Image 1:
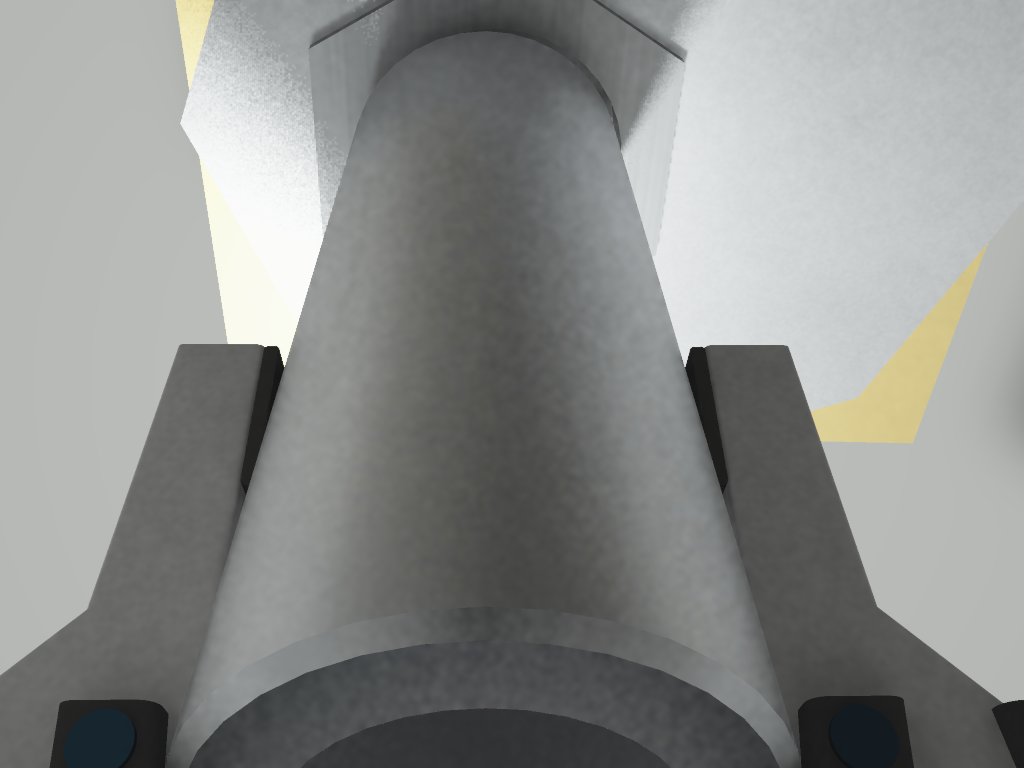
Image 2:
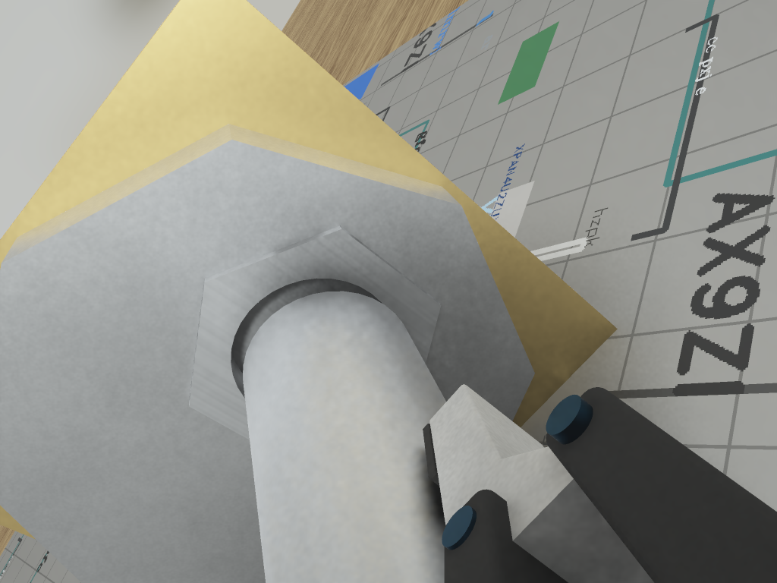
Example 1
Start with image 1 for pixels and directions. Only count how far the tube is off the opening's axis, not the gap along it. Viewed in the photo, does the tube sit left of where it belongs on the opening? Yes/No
Yes

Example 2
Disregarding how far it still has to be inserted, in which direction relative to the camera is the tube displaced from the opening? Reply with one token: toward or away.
toward

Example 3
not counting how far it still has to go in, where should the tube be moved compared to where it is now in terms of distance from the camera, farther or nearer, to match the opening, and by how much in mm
farther, 1.7 mm

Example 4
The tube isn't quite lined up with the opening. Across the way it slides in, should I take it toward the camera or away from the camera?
away
